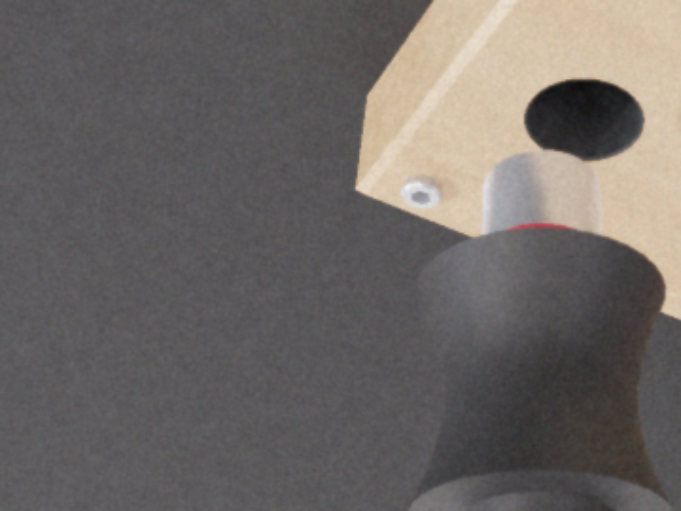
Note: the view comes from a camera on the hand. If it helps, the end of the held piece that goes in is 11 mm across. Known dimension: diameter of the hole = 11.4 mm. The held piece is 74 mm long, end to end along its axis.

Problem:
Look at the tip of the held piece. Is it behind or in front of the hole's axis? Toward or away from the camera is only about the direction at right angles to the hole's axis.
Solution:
in front

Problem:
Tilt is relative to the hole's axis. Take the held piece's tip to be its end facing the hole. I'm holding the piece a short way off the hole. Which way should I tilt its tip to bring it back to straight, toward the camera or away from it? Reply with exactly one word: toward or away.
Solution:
away

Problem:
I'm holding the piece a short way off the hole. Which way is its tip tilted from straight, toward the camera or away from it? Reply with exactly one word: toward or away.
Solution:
toward

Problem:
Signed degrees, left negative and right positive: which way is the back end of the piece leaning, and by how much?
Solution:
+2.6°
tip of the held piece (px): (541, 184)
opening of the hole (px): (584, 121)
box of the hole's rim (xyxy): [527, 80, 641, 159]
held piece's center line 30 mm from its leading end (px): (540, 479)
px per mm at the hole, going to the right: 10.1
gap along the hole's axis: 0.0100 m
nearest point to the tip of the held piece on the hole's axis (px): (580, 204)
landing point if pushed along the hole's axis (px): (546, 100)
